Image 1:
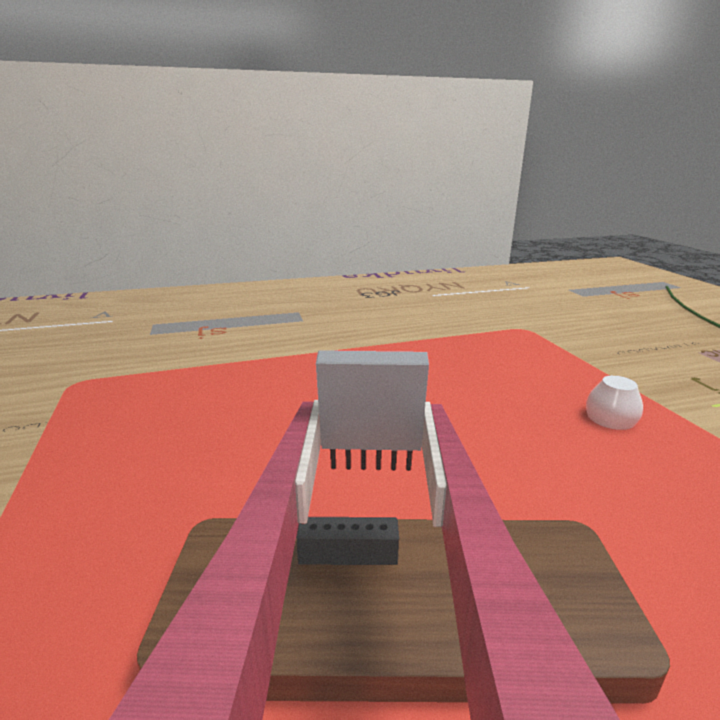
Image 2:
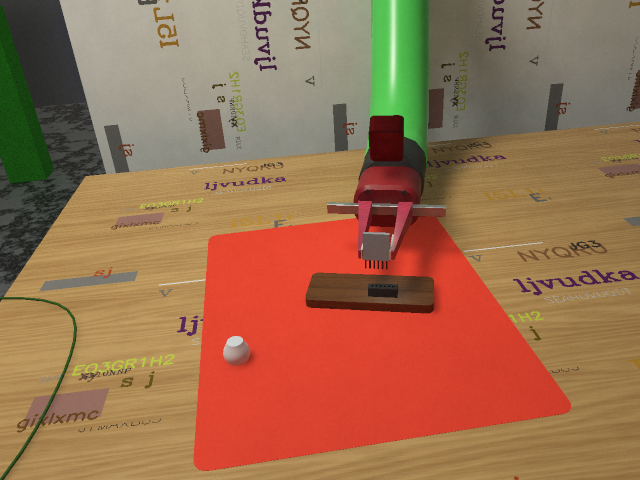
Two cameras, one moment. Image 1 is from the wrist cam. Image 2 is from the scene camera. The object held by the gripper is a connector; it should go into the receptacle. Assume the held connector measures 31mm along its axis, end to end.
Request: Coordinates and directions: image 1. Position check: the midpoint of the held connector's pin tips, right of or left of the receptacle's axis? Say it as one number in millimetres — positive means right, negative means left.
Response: 5
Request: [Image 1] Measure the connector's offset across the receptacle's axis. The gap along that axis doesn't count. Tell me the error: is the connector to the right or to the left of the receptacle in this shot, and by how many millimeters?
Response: To the right, 5 millimeters
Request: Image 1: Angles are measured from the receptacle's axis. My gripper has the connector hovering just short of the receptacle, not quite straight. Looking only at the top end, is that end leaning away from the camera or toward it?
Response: Toward the camera.
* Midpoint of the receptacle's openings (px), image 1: [348, 526]
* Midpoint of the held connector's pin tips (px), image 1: [370, 468]
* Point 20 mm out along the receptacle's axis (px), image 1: [347, 460]
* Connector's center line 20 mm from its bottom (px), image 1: [371, 401]
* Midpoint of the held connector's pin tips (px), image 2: [376, 268]
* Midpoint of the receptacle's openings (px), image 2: [382, 286]
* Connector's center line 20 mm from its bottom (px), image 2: [376, 246]
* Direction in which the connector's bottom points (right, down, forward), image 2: [0.03, 0.94, 0.34]
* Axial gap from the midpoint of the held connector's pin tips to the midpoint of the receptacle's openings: 18 mm
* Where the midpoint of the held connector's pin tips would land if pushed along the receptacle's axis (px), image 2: [376, 285]
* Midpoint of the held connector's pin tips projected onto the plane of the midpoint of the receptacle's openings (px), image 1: [370, 525]
